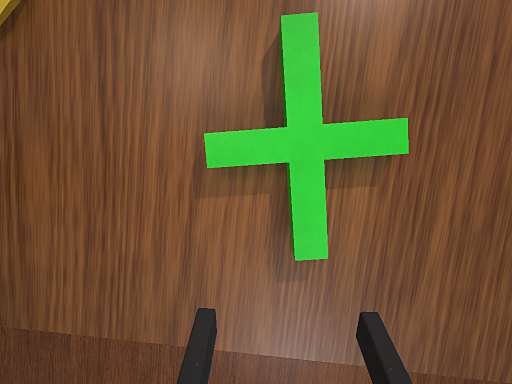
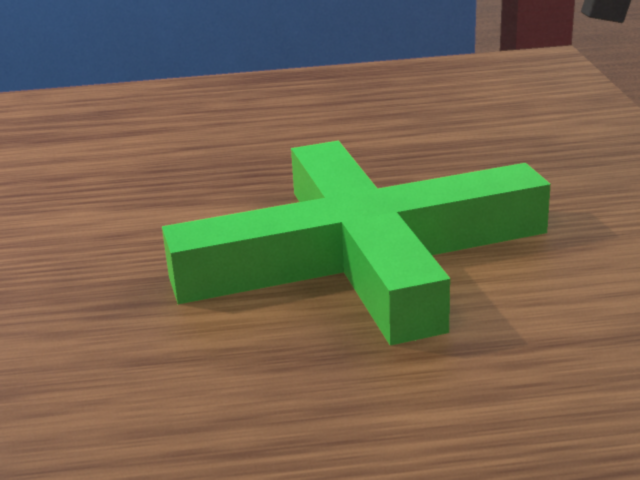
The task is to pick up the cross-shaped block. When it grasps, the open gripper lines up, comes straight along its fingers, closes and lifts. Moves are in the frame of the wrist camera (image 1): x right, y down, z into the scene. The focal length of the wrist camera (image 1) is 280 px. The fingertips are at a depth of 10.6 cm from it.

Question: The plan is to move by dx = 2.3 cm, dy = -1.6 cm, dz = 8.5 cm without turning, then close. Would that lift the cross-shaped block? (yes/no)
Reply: yes
